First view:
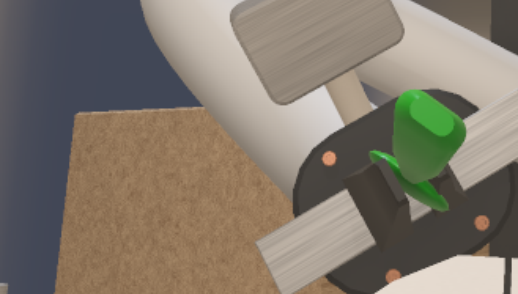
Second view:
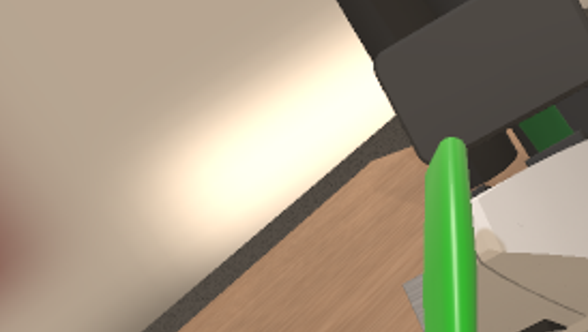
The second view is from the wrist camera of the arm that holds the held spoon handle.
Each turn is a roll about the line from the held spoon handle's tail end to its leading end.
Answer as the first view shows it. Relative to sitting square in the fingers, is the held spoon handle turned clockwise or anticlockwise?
Anticlockwise
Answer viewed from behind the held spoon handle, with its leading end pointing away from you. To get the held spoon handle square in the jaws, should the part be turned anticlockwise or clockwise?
Anticlockwise
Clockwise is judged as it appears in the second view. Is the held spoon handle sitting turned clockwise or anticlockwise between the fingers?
Clockwise
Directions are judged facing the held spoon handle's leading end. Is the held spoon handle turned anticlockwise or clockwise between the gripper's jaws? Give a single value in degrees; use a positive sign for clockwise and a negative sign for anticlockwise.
-25
